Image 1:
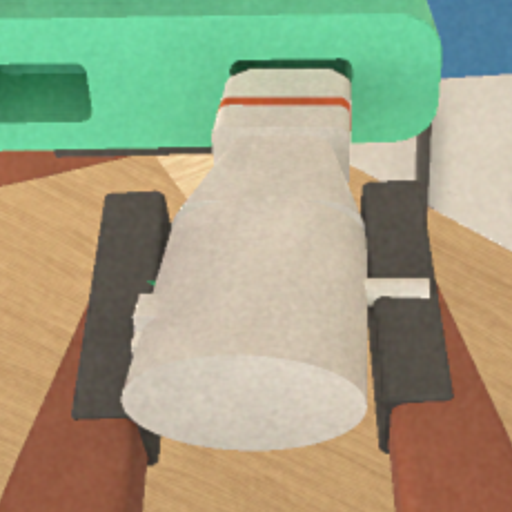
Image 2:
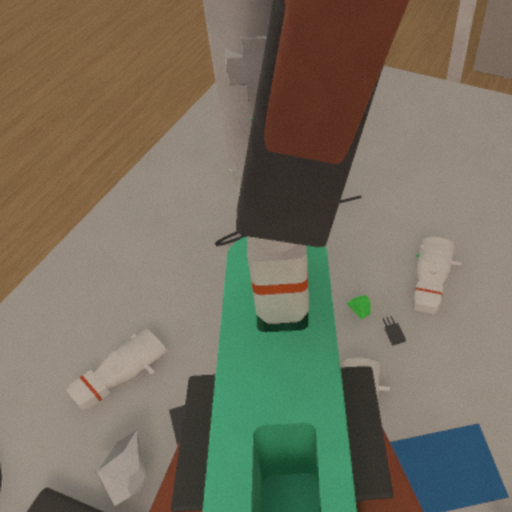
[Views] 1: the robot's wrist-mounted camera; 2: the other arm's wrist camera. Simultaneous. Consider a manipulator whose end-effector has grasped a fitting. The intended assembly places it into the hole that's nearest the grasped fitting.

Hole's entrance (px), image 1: [291, 88]
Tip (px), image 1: [291, 91]
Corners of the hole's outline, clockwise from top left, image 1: [229, 60], [352, 58], [351, 116], [232, 118]
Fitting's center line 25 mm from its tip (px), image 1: [280, 166]
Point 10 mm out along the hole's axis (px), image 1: [292, 116]
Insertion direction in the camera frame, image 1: [-0.05, -0.50, 0.86]
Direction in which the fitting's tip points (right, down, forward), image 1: [0.03, -0.50, 0.86]
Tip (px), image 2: [282, 296]
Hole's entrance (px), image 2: [282, 298]
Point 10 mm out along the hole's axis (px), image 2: [279, 267]
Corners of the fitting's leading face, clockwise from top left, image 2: [262, 273], [299, 270], [303, 321], [264, 324]
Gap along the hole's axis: 1 mm
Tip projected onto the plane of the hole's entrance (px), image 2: [282, 298]
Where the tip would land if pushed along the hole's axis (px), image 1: [291, 89]
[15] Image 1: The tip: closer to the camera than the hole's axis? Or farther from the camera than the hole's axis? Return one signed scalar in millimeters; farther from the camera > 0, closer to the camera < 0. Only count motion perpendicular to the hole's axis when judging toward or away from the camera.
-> 0
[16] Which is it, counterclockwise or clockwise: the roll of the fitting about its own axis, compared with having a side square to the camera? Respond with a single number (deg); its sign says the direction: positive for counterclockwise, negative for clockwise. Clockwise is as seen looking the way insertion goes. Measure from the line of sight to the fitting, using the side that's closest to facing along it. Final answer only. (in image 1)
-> 9.8
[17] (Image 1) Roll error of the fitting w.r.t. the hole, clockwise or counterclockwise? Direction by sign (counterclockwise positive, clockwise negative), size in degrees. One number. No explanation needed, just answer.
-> 1.3
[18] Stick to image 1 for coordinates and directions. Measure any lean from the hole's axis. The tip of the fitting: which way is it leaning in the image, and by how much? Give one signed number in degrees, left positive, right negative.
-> -4.9°
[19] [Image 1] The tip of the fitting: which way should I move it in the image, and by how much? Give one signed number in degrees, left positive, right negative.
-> 4.9°
